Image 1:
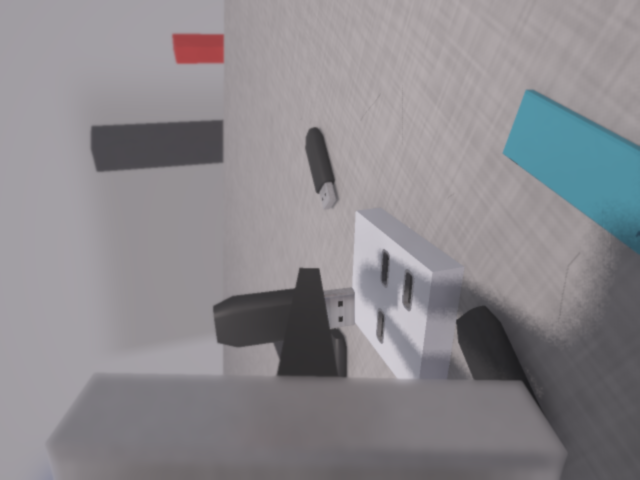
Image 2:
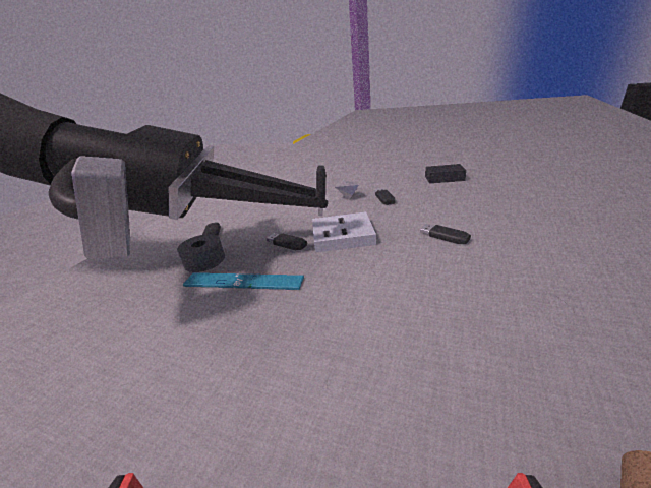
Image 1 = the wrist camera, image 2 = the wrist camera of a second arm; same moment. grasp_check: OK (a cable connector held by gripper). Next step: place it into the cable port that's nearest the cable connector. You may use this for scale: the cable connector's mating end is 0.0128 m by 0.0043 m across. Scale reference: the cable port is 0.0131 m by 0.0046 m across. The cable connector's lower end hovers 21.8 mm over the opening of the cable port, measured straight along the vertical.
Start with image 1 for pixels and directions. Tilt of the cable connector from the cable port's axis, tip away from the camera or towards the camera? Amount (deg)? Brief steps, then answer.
If it were straight, the cable connector would be seen about 69° from end-on
It's seen about 77° from end-on
Its back end leans 77 - 69 = 8° away from the camera, so its tip points towards the camera
So: towards, 8°
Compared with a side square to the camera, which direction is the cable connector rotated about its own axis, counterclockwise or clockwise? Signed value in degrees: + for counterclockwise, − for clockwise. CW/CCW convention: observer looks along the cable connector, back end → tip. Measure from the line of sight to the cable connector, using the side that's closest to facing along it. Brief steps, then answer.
Across its tip, its midline runs from (353, 288) to (353, 323)
Square to the camera, that would run from (350, 286) to (356, 326)
So it's rolled about 32° clockwise
So: -32
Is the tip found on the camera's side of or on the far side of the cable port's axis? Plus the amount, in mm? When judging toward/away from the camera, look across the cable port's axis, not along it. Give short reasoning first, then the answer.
Image 1: tip at (353, 306), cable port at (408, 290)
Image 2: tip at (320, 213), cable port at (326, 233)
Let g be the gap along the axis, d the offset away from image 1's camera, and s the offset downward in image 1
s ≈ 1.9 mm
In image 1 it looks 17.9 mm out along the axis: 0.88 g + 0.47 d = 17.9
In image 2 it looks -3.5 mm across the axis (right is positive): 0.82 d - 0.57 s = -3.5
Solving: g = 21.9 mm, d = -2.9 mm
So: camera's side, 2.9 mm
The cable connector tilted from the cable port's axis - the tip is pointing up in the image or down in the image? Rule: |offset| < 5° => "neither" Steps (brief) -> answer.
Tip at (353, 306)
30 mm back along its center line: (260, 318)
If it were straight, that would be at (262, 322)
The difference has a component of 4.5 px up in the image
At about 3.3 px/mm, that's 4.5 / 3.3 = 1.4 mm
Its back end leans asin(1.4 / 30) = 3° that way, so its tip points down in the image
So: neither
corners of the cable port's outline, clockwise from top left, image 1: (406, 270), (413, 276), (409, 310), (403, 303)
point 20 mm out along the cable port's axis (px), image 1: (354, 299)
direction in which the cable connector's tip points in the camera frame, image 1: [0.98, -0.10, 0.16]
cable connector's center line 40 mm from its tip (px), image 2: (321, 171)
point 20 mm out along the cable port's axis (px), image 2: (324, 215)
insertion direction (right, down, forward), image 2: [0.11, 0.86, 0.49]
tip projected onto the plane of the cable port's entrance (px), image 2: (322, 234)
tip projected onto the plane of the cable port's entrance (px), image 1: (413, 295)
